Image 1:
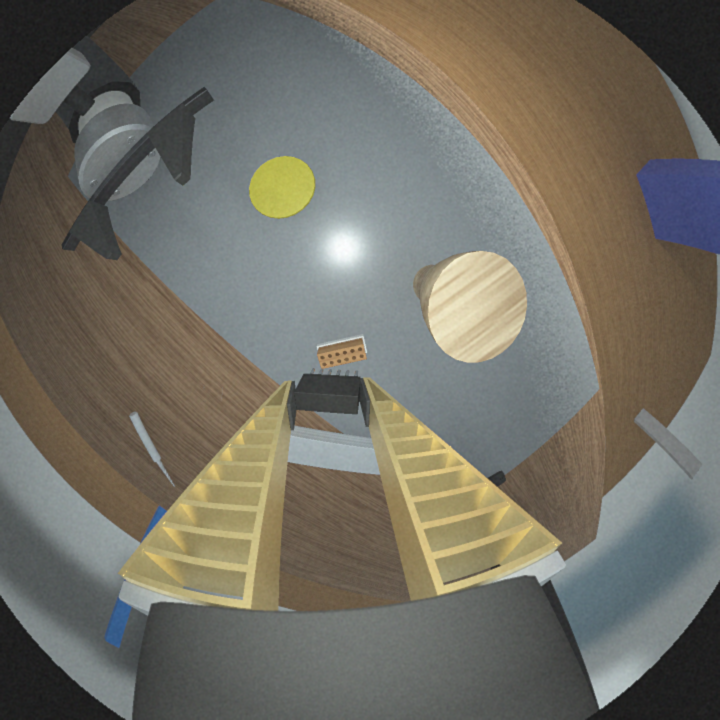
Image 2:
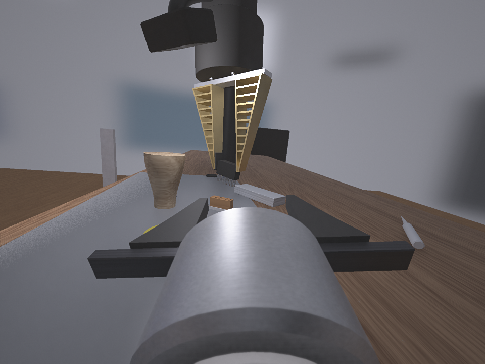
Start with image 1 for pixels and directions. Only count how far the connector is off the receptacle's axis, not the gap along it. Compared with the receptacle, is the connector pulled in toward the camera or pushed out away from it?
Pushed out
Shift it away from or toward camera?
Toward
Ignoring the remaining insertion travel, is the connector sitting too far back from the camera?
Yes.
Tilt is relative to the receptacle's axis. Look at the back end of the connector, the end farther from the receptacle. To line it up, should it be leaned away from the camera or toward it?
Toward it
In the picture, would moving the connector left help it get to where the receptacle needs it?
No
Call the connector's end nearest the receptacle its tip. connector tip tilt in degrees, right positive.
7
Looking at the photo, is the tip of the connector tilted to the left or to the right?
To the right.
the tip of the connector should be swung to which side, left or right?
left
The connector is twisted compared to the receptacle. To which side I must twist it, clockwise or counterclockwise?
Counterclockwise
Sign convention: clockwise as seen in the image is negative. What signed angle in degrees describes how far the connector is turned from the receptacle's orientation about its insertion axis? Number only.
-13
